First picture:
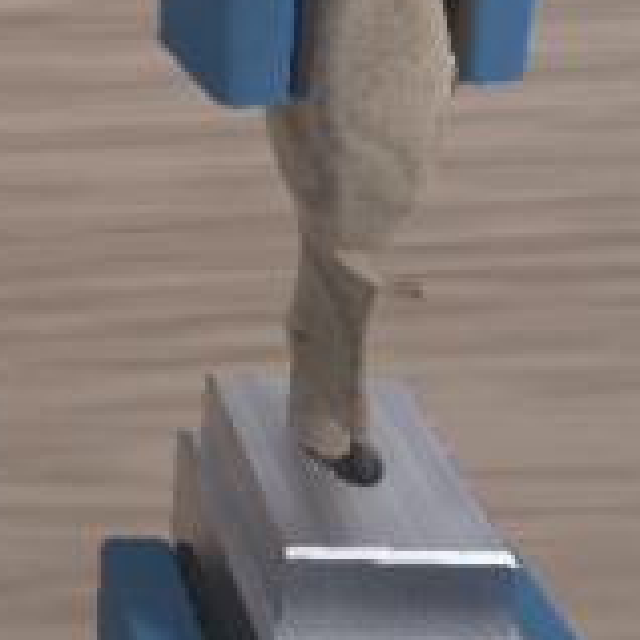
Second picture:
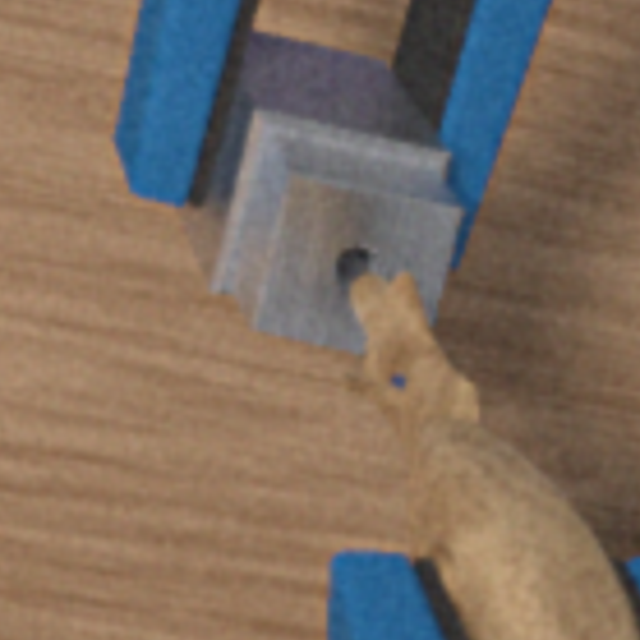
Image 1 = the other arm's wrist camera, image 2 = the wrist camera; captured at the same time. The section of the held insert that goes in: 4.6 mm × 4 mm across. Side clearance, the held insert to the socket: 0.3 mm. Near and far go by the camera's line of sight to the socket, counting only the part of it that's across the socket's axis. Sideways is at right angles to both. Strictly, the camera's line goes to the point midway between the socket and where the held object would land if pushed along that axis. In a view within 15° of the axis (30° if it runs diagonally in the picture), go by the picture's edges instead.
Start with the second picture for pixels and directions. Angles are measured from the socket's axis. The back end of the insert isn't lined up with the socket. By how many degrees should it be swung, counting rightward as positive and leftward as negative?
+2°
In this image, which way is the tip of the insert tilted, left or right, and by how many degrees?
Right, 2 degrees
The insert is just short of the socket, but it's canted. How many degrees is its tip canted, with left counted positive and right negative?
-2°
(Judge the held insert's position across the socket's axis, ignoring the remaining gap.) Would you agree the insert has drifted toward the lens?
No
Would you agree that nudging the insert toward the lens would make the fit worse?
No
